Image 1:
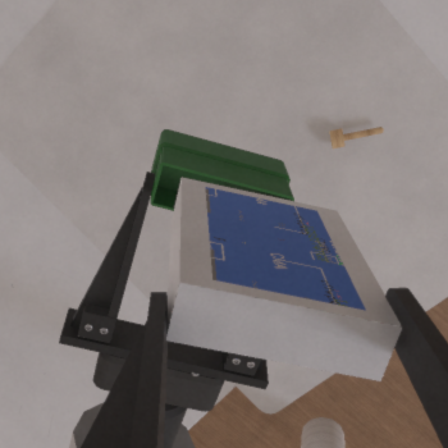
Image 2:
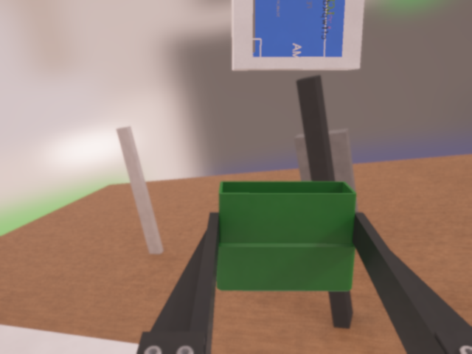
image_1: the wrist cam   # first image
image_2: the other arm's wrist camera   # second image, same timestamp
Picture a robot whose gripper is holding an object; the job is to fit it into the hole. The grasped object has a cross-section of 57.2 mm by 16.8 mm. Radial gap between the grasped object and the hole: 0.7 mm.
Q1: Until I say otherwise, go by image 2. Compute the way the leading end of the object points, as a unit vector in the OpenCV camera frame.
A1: [0.00, 0.97, 0.23]
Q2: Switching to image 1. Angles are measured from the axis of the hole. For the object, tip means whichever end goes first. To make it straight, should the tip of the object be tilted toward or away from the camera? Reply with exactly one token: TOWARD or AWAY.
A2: TOWARD
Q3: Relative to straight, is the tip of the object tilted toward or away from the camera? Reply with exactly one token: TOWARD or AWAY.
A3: AWAY
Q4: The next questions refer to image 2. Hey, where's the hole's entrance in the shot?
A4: (285, 187)
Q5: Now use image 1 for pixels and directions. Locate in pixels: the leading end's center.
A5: (254, 215)
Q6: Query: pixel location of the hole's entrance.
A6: (222, 201)
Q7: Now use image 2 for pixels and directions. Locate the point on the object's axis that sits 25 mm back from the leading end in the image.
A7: (295, 12)
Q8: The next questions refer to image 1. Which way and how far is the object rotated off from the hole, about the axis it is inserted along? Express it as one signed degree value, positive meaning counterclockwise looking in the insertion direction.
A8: +3°
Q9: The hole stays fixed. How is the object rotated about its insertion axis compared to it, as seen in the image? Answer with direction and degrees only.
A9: counterclockwise 3 degrees
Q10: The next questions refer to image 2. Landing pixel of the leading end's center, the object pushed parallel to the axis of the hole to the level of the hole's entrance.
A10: (289, 177)
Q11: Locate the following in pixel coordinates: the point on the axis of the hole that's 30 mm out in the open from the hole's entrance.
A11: (287, 122)
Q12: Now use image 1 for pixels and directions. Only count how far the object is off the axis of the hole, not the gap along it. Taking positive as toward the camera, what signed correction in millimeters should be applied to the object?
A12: -13.7 mm
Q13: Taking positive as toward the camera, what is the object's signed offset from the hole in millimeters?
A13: +13.7 mm
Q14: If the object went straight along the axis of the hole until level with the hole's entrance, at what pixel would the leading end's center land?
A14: (243, 167)
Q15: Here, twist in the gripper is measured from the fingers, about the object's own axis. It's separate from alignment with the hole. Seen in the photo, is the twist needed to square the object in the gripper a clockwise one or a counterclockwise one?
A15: It's a counterclockwise twist.
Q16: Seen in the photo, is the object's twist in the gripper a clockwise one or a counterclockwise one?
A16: It's a clockwise twist.
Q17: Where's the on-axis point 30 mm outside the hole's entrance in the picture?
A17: (225, 229)
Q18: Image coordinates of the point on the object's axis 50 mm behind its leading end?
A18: (269, 277)
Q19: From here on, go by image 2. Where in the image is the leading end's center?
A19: (293, 69)
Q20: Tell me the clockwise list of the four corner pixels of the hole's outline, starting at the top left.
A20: (222, 181), (343, 181), (353, 193), (221, 192)
